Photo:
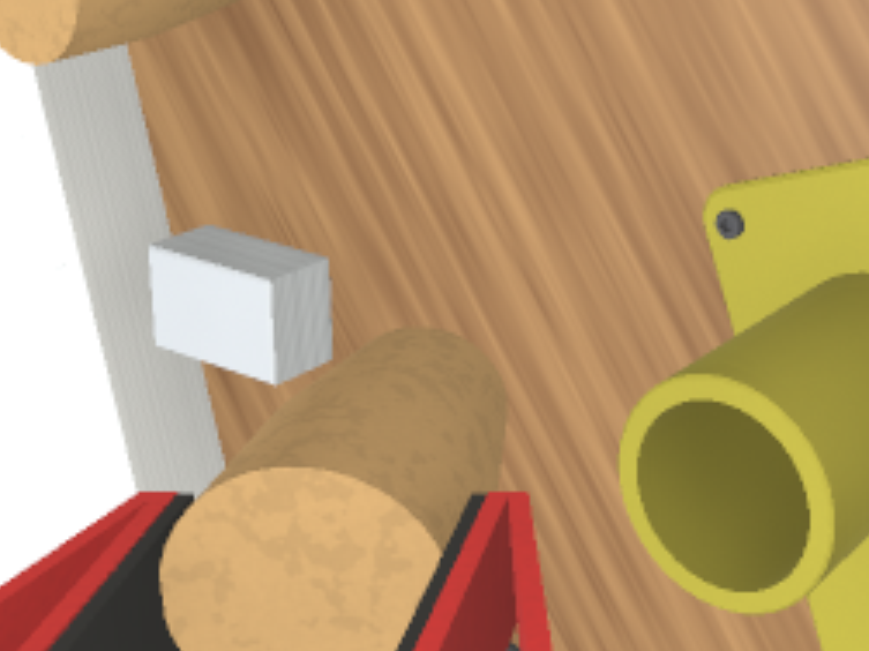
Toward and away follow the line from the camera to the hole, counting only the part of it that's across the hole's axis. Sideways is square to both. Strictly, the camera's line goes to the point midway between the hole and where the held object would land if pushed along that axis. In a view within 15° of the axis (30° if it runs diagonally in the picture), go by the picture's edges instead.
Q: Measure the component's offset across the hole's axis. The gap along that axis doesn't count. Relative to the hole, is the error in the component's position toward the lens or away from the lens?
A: Away from the lens
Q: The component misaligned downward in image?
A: No
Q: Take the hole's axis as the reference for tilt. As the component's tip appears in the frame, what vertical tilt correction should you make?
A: Tip tilted down
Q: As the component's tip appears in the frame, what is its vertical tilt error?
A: Tip tilted up
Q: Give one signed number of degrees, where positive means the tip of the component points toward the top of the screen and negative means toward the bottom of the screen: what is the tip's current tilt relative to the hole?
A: 18
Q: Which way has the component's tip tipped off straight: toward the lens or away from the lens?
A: Away from the lens, by 21°.
